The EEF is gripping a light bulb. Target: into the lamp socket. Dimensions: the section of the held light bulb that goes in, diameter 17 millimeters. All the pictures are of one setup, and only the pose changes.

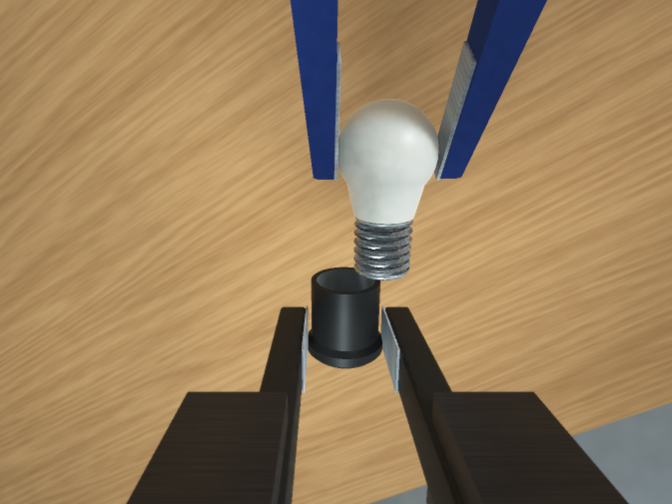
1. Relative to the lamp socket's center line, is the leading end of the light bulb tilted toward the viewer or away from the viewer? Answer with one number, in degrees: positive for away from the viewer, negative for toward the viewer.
3

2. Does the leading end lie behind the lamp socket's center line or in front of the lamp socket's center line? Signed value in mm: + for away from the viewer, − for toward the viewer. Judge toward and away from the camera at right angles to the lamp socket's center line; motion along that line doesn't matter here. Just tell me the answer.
1.4

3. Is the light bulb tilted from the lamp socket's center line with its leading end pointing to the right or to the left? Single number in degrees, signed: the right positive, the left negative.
0

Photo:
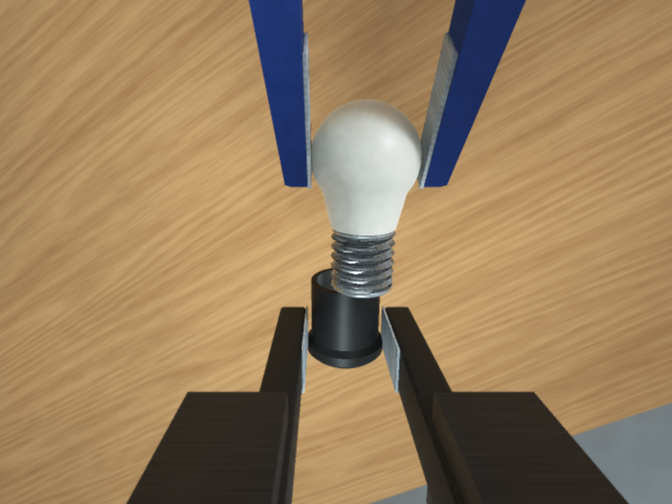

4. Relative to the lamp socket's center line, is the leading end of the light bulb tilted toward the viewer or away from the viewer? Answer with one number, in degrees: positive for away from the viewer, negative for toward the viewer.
0

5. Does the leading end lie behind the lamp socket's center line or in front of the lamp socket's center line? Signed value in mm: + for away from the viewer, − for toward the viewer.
-10.7

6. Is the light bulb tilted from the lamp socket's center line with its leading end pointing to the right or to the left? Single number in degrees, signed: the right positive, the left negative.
0

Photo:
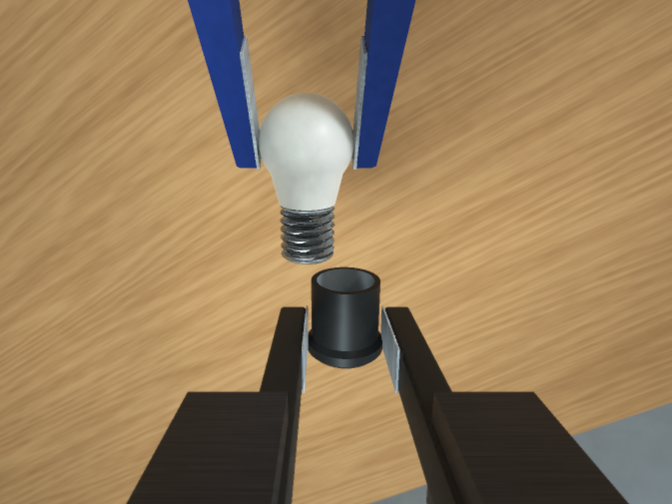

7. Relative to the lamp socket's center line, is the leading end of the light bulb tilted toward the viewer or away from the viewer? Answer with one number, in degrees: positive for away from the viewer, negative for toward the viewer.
3

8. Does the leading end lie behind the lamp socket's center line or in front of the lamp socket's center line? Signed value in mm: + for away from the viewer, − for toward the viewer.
8.0

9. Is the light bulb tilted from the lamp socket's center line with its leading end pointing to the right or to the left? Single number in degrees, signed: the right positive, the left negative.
0

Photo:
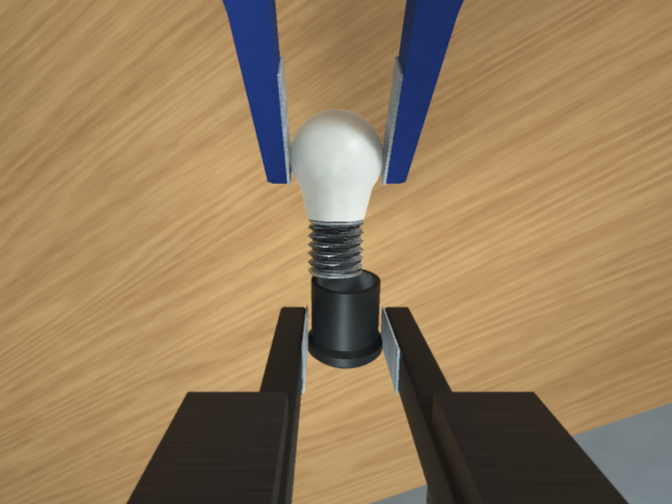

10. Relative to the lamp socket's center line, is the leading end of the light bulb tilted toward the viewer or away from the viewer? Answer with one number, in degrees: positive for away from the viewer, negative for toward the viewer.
-7

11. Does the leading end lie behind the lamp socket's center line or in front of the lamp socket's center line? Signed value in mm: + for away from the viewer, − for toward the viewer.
3.0

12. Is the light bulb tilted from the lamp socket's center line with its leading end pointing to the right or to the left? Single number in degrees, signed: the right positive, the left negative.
0

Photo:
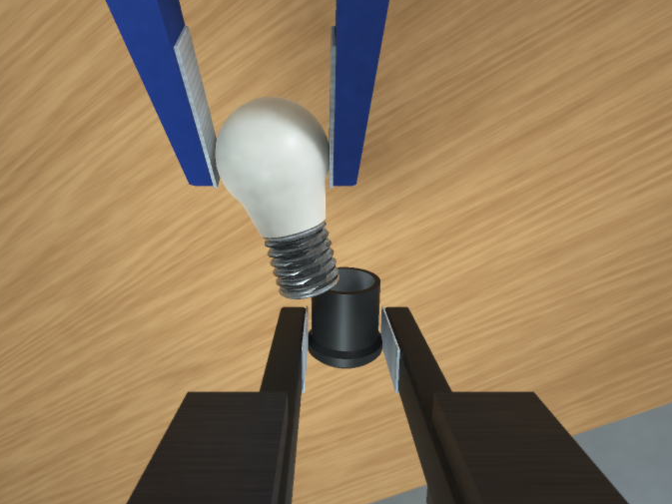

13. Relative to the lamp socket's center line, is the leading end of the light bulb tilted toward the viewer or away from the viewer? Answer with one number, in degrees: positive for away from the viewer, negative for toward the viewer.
0

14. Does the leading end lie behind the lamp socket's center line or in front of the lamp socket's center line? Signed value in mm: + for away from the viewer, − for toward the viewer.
-14.0

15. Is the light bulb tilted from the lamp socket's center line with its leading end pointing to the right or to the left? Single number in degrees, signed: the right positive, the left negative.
14

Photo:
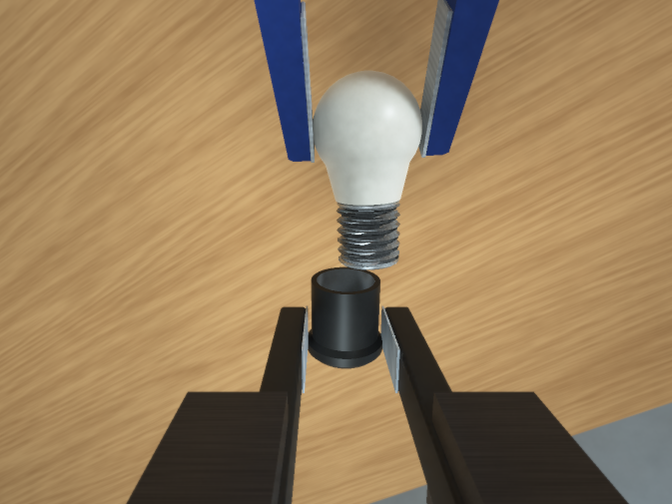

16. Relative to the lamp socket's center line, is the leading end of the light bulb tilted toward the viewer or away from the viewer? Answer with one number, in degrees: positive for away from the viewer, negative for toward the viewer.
-2

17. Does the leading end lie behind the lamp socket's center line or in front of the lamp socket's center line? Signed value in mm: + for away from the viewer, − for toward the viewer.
-8.2

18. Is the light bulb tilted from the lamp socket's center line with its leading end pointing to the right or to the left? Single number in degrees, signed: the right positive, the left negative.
3

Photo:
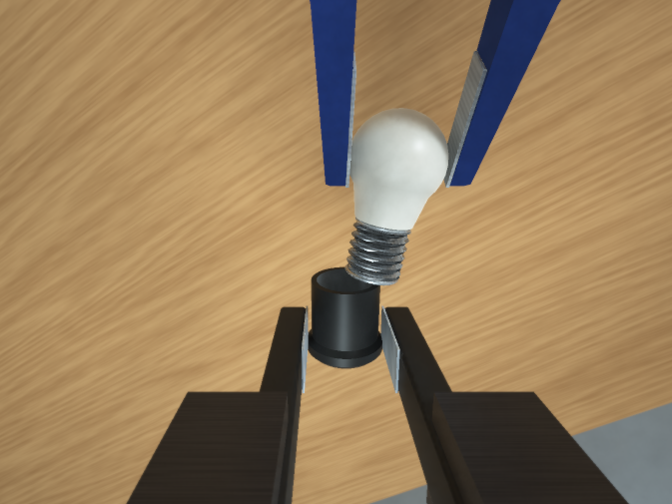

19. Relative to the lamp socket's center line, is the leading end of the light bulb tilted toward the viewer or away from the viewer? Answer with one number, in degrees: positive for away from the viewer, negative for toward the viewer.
-1

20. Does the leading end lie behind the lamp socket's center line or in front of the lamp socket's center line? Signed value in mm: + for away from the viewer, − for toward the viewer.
1.1

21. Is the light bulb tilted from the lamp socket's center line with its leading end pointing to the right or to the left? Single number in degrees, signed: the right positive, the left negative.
-10

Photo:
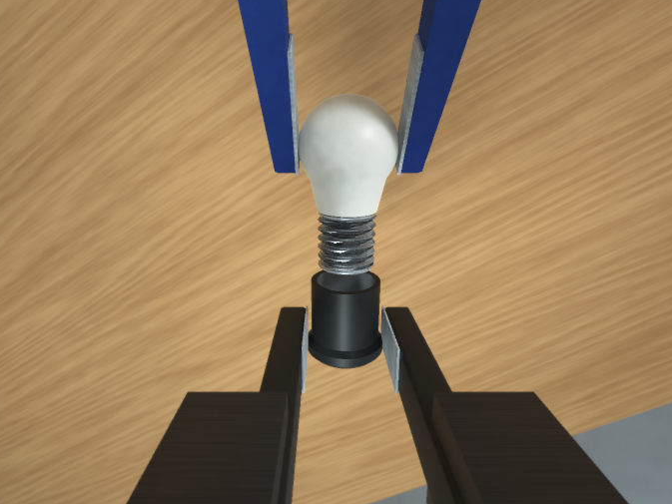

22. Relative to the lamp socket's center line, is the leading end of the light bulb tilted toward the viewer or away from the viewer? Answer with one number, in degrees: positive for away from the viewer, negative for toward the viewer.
0

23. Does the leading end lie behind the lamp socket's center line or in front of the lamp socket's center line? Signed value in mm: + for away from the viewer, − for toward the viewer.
0.0

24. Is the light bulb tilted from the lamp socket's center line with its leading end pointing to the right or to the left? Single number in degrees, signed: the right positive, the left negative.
0
